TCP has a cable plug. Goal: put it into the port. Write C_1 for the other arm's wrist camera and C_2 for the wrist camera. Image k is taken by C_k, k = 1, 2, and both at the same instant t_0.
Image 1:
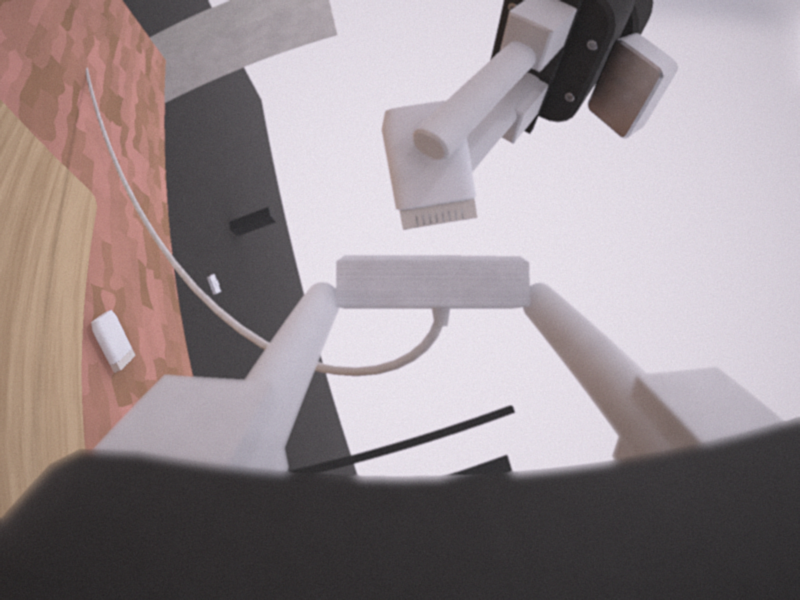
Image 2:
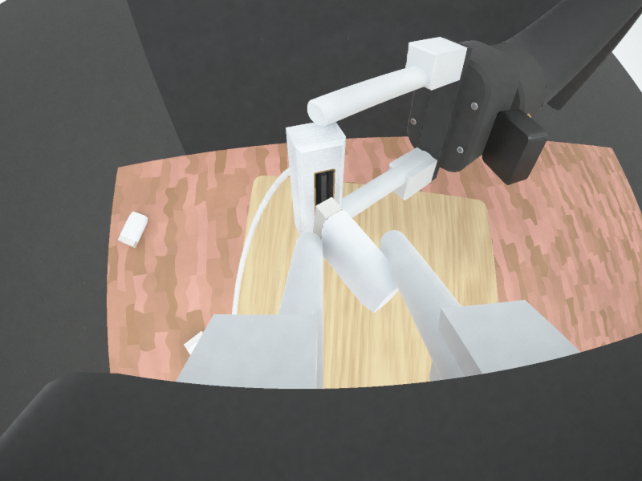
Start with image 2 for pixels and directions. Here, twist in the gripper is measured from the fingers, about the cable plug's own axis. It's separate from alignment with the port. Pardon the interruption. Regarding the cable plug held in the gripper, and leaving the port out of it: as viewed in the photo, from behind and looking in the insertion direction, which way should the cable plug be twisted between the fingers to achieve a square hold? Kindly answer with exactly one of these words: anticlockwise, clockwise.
anticlockwise

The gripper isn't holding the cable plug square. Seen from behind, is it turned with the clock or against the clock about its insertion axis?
It's turned with the clock.

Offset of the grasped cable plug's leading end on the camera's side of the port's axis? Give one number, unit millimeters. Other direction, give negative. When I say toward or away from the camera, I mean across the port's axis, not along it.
2.0

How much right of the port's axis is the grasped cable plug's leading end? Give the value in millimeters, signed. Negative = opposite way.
-5.6

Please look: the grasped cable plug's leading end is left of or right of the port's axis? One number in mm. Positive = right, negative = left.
-5.6

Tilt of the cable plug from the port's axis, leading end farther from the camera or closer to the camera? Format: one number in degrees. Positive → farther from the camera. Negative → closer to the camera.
-15.4

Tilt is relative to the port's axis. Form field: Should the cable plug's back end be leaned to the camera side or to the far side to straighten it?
The back end should be leaned 15.4° to the camera side.

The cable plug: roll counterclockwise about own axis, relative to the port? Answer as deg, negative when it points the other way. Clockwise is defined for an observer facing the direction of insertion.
-0.1

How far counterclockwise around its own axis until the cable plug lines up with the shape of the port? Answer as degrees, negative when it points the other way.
0.1

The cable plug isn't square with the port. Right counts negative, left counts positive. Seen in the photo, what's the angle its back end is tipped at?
-15.1°
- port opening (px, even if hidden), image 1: (440,258)
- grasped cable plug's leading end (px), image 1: (439,223)
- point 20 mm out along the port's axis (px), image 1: (439,200)
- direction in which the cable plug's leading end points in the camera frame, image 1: [0.17, 0.95, 0.27]
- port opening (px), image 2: (324,194)
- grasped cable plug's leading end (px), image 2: (320,219)
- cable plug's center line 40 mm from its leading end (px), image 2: (385,296)
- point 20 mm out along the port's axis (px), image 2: (340,228)
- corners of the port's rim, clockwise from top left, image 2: (315,173), (333,169), (332,212), (316,216)
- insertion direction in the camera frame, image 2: [-0.31, -0.76, 0.58]
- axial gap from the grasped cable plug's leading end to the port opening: 13.6 mm
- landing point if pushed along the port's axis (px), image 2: (311,196)
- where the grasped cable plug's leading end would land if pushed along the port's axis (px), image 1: (440,261)
